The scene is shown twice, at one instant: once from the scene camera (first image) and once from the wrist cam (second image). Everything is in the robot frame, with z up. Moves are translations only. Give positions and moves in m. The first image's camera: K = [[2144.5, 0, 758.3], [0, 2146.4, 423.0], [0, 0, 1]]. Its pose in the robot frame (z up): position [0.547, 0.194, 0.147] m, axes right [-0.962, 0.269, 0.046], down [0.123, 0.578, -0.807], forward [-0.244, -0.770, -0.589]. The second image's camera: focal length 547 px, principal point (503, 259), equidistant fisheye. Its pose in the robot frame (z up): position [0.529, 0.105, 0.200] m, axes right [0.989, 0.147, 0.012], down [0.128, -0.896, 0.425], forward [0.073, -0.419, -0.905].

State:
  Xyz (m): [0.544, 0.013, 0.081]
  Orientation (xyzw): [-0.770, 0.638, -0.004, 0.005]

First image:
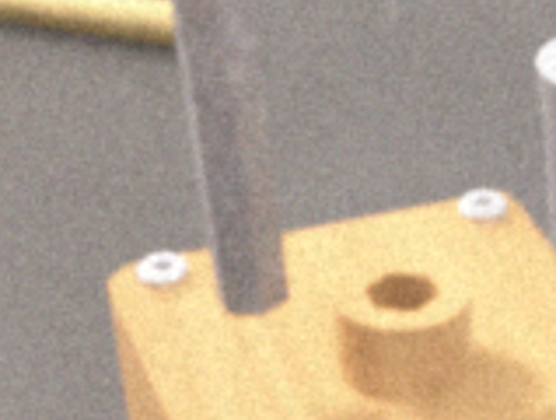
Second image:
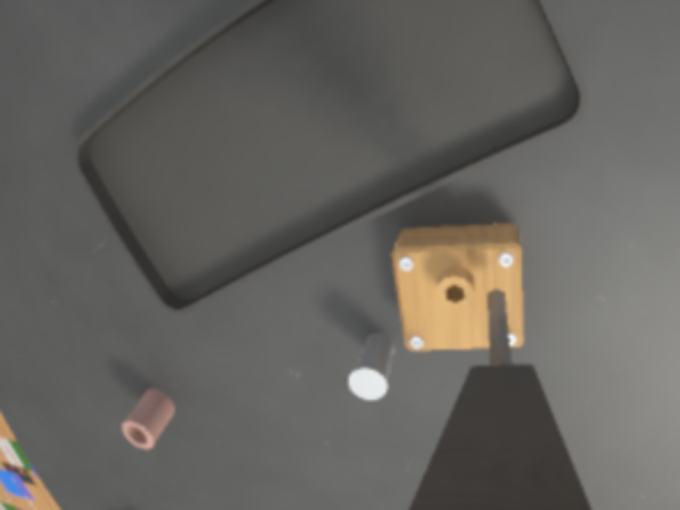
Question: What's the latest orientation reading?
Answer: [-0.770, 0.638, -0.004, 0.005]
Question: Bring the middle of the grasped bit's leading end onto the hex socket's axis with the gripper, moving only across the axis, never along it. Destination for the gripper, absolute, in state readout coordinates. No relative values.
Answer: [0.529, 0.011, 0.081]
